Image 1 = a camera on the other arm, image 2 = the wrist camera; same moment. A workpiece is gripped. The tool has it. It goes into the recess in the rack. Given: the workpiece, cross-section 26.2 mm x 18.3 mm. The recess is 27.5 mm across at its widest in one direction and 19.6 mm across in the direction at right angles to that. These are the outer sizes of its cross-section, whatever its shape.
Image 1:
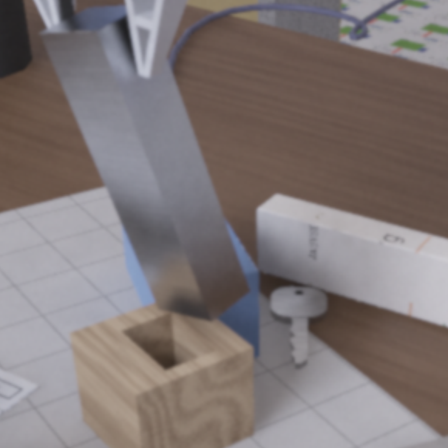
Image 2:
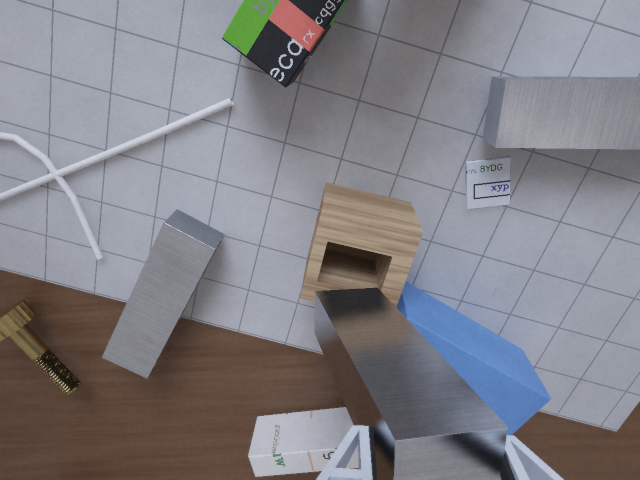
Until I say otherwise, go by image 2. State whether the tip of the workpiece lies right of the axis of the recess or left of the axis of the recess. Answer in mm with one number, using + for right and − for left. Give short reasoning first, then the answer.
Tip at [345, 310], recess at [353, 269]
Gap along the axis ≈ 9.8 mm
Pushed straight in, it lands at [345, 297]
Its miss has a component of 8.7 px left
Scale that way ≈ 2.36 px/mm
Offset = 8.7 / 2.36 = 3.7 mm
So: -3.7
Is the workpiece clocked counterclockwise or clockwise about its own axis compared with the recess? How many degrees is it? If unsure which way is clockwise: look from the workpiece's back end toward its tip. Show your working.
Across its tip, its midline runs from [314, 312] to [376, 308]
Matched to the recess, that would run from [315, 306] to [375, 314]
So it's rolled about 12° counterclockwise
So: counterclockwise, 12°
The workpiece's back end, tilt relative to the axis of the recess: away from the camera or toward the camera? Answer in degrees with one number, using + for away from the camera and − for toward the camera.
-9
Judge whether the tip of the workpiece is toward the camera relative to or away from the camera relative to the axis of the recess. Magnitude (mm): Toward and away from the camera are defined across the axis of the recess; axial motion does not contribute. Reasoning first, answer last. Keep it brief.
Image 2: tip at [345, 310], recess at [353, 269]
Image 1: tip at [204, 300], recess at [168, 340]
Let g be the gap along the axis, d the offset away from image 2's camera, and s the offset to the right in image 2
s ≈ -3.7 mm
In image 2 it looks 16.5 mm out along the axis: 0.46 g + 0.89 d + 0.02 s = 16.5
In image 1 it looks 12.1 mm out along the axis: 0.83 g + 0.39 d + 0.39 s = 12.1
Solving: g = 10.0 mm, d = 13.5 mm
So: away, 13.5 mm
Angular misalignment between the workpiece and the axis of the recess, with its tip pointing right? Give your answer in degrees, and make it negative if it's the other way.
-15
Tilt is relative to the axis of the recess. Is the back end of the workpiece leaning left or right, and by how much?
Right, 15°
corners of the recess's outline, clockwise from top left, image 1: [120, 331], [171, 312], [218, 349], [165, 370]
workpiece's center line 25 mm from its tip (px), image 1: [176, 232]
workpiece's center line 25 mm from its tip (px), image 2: [363, 337]
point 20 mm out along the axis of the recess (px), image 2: [354, 293]
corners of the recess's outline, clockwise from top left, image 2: [327, 241], [392, 256], [379, 296], [316, 282]
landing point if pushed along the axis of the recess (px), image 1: [205, 326]
